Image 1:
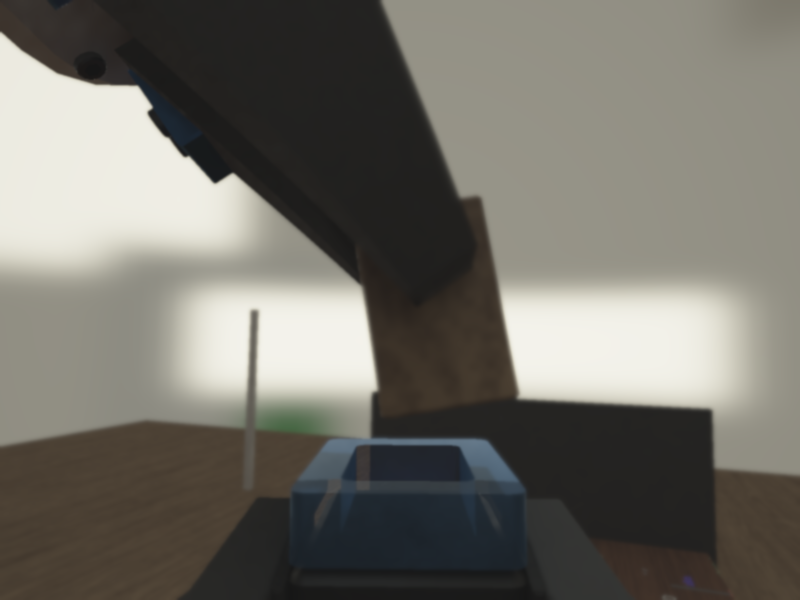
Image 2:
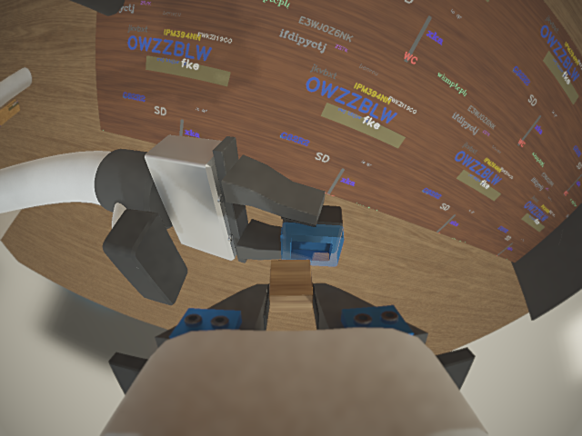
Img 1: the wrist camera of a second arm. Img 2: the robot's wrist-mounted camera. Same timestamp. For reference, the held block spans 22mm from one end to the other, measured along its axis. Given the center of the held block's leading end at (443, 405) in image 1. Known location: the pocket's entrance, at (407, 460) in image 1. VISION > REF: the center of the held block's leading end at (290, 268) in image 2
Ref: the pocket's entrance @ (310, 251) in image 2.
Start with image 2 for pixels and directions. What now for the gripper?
Tilt the held block's rear end 5 degrees left and 9 degrees farther from the camera, pivoting on its leading end. Shift the held block 10.0 mm right and 4.3 mm closer to the camera. Then guide it straight in.

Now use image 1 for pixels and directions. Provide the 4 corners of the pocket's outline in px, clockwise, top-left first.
(356, 444), (459, 445), (476, 481), (339, 480)

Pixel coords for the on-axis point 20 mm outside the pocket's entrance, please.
(408, 316)

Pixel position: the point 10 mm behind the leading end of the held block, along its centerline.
(430, 324)

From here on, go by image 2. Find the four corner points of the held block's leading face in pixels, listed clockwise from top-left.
(270, 259), (310, 258), (309, 277), (272, 278)

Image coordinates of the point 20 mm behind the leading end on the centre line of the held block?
(291, 300)

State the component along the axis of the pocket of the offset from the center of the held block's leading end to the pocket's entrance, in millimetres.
8.8 mm

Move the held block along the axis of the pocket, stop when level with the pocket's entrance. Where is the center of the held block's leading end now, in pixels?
(291, 255)

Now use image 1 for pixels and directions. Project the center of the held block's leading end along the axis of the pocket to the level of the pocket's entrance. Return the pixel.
(444, 479)

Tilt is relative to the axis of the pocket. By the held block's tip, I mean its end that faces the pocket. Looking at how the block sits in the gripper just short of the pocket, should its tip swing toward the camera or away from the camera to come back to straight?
Its tip should swing 5° away from the camera.

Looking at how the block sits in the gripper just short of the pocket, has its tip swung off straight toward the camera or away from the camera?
Its tip has swung 5° toward the camera.
